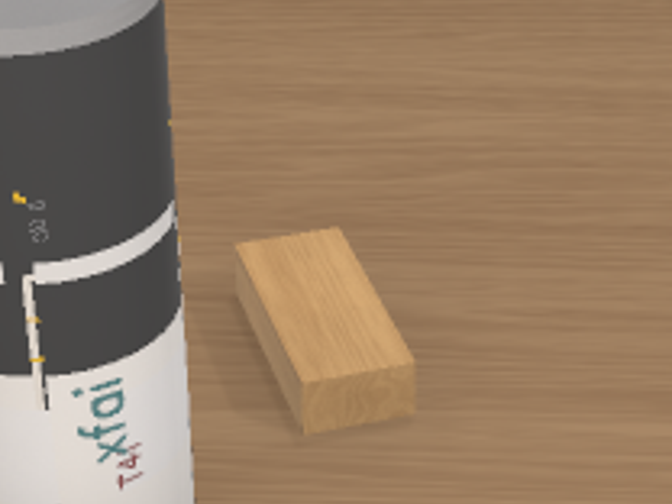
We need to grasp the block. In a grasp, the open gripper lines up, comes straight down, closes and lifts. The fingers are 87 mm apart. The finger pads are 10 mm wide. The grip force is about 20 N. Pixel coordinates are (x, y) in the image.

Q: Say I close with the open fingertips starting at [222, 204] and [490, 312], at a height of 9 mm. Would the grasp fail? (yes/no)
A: yes
